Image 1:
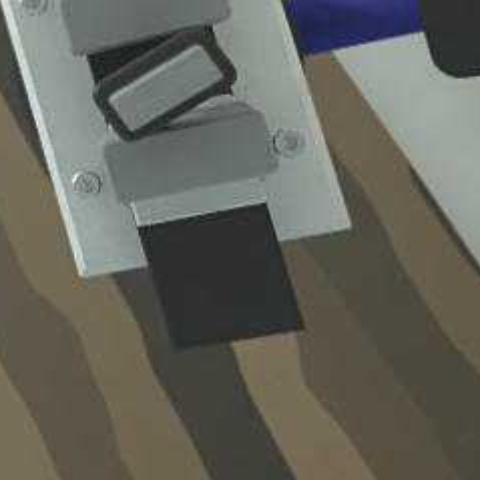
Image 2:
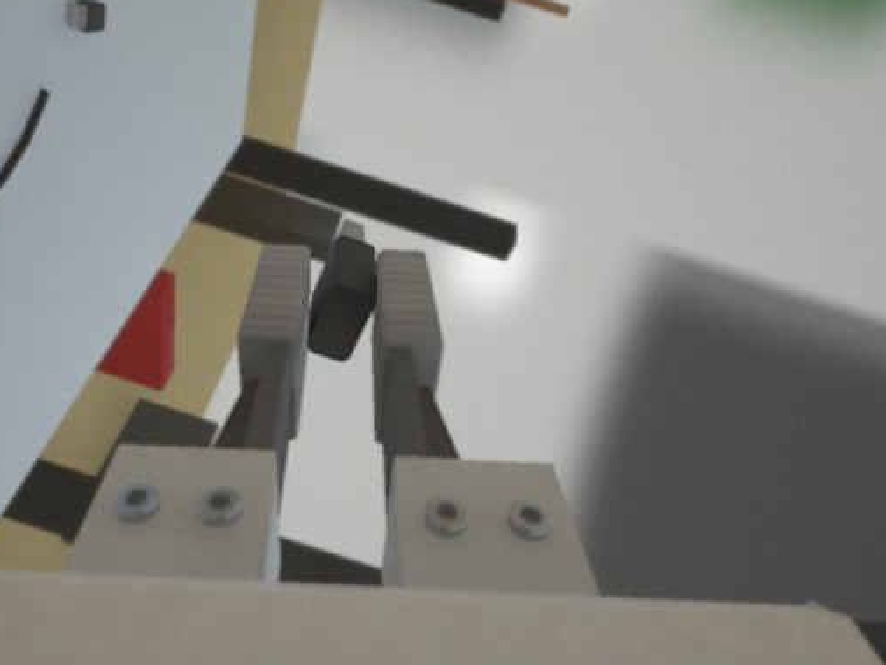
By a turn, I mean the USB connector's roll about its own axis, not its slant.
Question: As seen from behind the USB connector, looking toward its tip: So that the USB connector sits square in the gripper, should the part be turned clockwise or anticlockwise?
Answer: anticlockwise
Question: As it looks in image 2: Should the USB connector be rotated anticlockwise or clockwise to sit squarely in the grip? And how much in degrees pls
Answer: anticlockwise, 18.7 deg
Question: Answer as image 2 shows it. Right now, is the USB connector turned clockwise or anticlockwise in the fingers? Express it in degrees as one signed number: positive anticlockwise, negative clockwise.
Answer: -18.7
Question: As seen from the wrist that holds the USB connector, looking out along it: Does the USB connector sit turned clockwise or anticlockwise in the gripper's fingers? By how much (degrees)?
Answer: clockwise, 18.7 deg
